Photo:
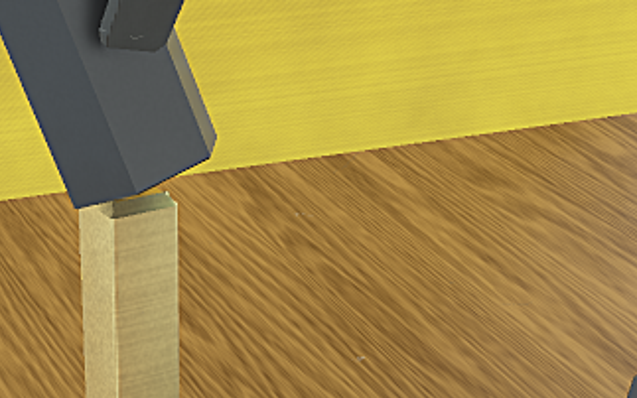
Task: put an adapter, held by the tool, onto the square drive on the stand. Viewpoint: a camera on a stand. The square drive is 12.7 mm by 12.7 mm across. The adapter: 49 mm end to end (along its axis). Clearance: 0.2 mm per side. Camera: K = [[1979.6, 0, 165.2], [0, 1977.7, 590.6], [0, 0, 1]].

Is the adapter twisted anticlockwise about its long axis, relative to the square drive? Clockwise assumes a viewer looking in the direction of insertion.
no

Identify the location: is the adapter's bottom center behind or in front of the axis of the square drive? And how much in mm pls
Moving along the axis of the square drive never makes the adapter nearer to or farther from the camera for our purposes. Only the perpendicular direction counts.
in front, 7 mm

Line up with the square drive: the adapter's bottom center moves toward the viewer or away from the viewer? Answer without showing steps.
away

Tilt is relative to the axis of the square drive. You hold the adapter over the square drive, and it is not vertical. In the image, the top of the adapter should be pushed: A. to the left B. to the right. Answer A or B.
B

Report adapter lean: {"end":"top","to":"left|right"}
{"end":"top","to":"left"}

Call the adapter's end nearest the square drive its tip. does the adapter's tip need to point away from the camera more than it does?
yes

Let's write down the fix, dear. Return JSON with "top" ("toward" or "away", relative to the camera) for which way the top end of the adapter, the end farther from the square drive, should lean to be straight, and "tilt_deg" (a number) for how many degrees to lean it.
{"top": "toward", "tilt_deg": 9}

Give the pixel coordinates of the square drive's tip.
x=127, y=188

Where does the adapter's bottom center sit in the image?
x=147, y=174

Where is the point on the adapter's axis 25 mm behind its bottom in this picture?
x=86, y=25

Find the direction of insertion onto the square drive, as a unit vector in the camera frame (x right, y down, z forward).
[0.01, 0.85, 0.53]

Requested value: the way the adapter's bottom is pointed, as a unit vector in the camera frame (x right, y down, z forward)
[0.38, 0.85, 0.37]

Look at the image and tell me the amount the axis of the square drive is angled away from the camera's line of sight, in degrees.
70°

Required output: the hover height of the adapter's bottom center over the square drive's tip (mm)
5 mm

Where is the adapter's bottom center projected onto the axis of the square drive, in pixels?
x=126, y=159

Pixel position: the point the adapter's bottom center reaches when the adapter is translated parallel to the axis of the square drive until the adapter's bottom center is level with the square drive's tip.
x=147, y=203

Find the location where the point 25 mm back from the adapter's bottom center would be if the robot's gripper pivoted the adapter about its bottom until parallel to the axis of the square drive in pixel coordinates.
x=144, y=18
